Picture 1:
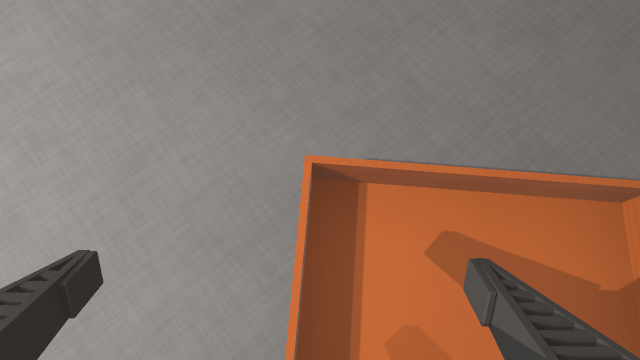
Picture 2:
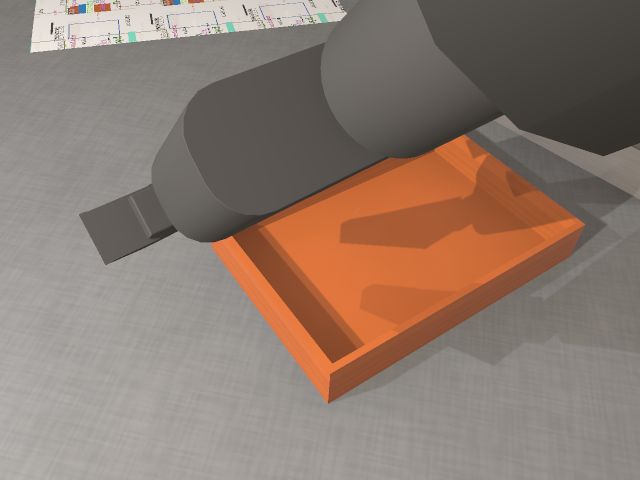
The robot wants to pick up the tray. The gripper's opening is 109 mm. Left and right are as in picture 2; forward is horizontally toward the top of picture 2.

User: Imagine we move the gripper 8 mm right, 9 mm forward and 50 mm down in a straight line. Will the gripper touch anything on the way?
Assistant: No
